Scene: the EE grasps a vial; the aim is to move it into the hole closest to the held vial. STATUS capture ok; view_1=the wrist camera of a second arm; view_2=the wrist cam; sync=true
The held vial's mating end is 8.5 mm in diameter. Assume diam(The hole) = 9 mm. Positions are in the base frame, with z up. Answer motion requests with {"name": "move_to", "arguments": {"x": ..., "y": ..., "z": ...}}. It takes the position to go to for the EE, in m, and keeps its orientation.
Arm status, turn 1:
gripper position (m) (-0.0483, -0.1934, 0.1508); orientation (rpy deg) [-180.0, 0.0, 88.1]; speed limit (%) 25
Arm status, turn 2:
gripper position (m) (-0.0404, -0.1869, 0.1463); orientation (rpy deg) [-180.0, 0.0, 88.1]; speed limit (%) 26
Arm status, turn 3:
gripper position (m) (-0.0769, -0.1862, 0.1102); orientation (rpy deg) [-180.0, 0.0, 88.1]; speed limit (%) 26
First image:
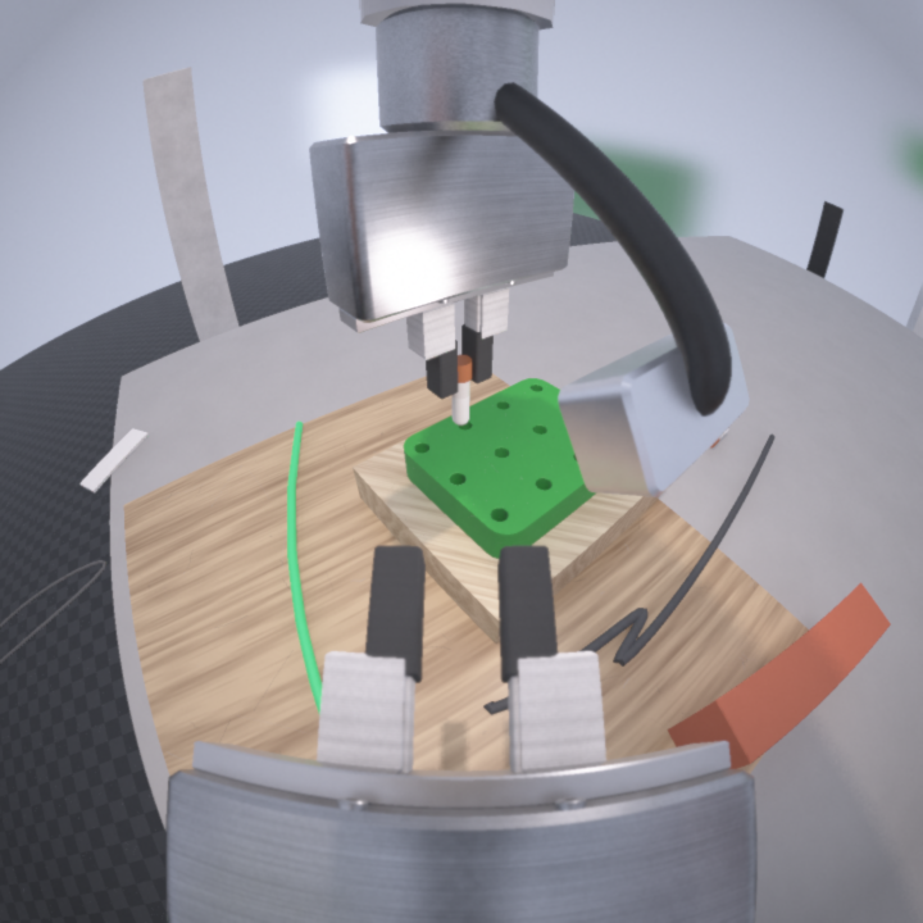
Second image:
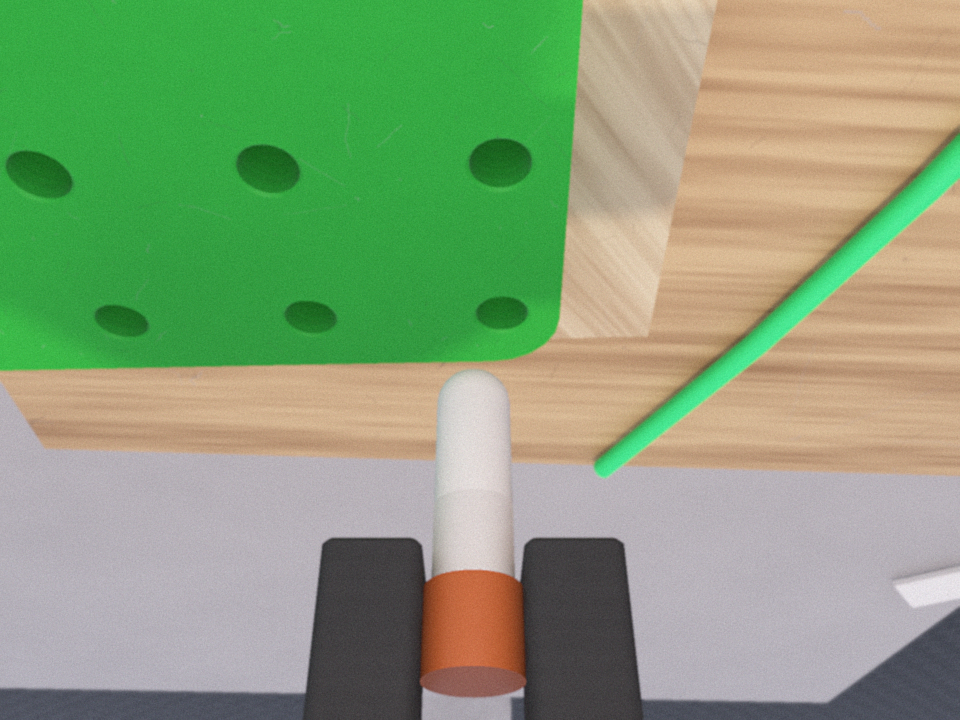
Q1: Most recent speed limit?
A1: 26%

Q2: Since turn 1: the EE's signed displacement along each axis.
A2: (-0.0286, 0.0072, -0.0406)

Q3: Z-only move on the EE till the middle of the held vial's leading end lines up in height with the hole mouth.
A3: {"name": "move_to", "arguments": {"x": -0.0769, "y": -0.1862, "z": 0.0749}}

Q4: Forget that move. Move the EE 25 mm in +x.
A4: {"name": "move_to", "arguments": {"x": -0.0519, "y": -0.1862, "z": 0.1102}}
